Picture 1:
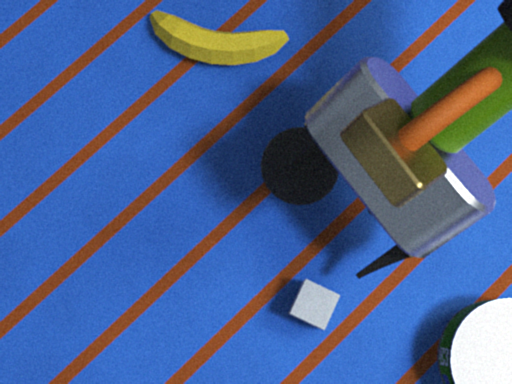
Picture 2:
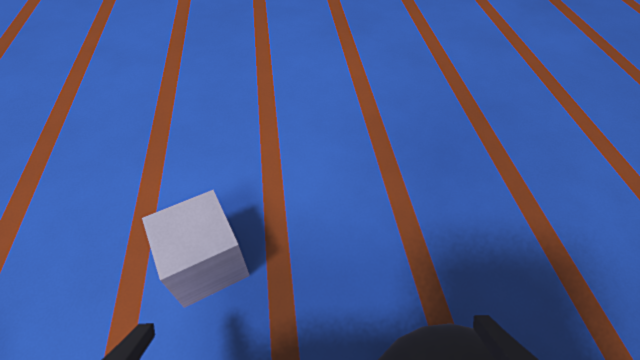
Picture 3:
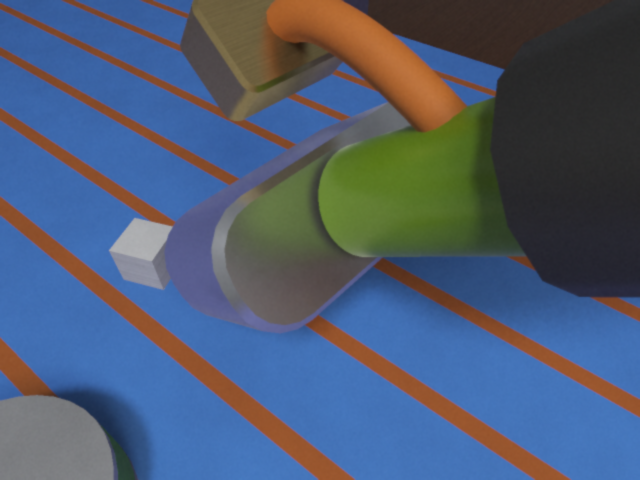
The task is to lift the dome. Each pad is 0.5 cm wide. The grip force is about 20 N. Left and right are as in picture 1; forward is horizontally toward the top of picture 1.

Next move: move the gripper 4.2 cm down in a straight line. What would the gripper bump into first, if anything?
The dome
